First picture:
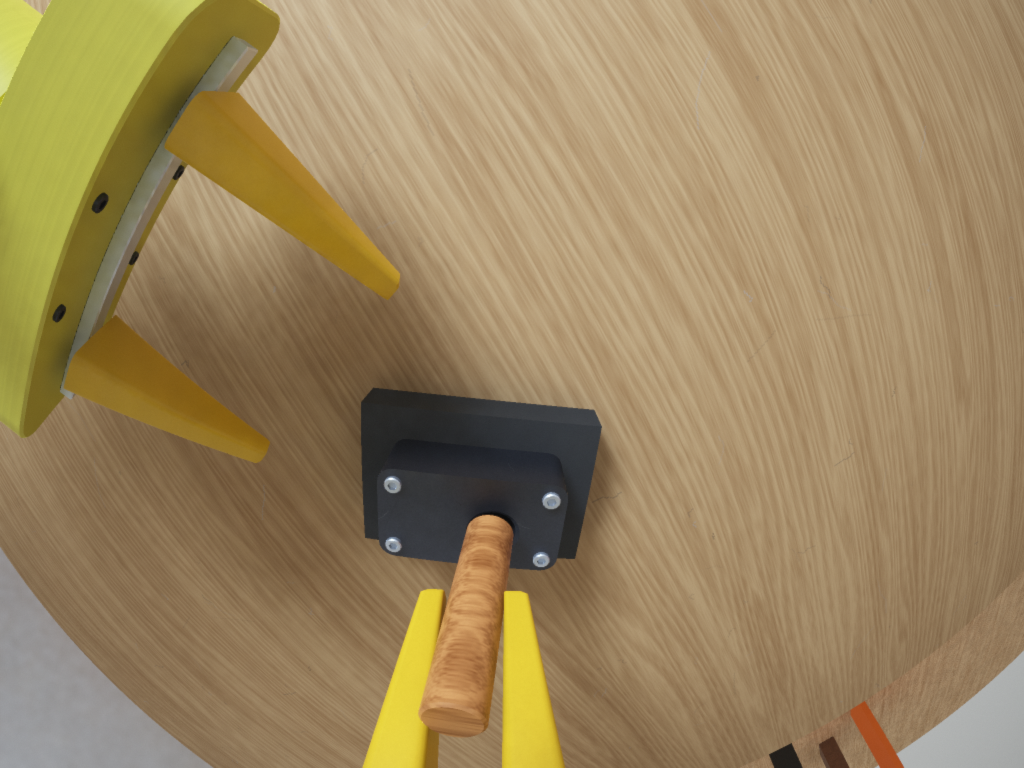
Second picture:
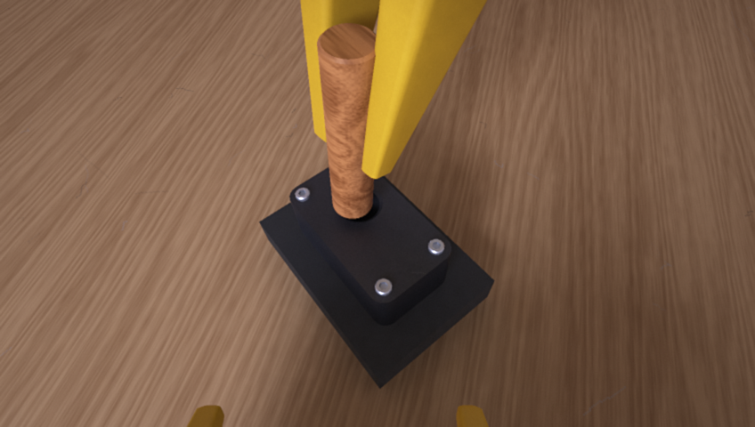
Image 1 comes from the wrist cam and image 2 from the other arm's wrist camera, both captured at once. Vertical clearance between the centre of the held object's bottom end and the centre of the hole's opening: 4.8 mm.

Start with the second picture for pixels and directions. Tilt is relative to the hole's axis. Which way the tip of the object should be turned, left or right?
It should be turned to the right.
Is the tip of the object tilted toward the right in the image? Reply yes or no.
no
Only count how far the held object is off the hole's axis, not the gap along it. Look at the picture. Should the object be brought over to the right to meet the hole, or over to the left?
right
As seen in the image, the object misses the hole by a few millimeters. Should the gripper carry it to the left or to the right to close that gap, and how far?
To the right, 2.7 mm
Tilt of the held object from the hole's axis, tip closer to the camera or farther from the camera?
Farther
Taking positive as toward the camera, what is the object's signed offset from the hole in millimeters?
+2.6 mm
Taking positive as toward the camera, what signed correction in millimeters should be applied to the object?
-2.6 mm
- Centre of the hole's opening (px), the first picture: (492, 533)
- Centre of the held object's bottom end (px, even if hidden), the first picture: (490, 532)
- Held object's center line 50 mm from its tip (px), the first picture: (466, 653)
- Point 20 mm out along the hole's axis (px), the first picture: (490, 571)
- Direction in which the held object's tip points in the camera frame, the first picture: [0.08, -0.33, 0.94]
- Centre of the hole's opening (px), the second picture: (359, 203)
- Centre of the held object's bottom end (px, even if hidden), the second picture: (352, 202)
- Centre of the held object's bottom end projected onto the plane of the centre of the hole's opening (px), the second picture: (353, 209)
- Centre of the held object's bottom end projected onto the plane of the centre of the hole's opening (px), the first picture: (490, 524)
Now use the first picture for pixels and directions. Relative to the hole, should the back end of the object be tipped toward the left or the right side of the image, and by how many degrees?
Toward the right side, 4 degrees
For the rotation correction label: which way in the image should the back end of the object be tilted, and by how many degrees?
Right, 4°
